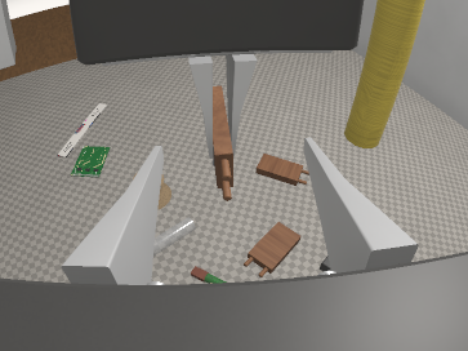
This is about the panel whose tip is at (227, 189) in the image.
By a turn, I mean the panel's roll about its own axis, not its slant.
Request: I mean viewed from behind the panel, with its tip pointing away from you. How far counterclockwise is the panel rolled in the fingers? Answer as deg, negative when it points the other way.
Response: -3
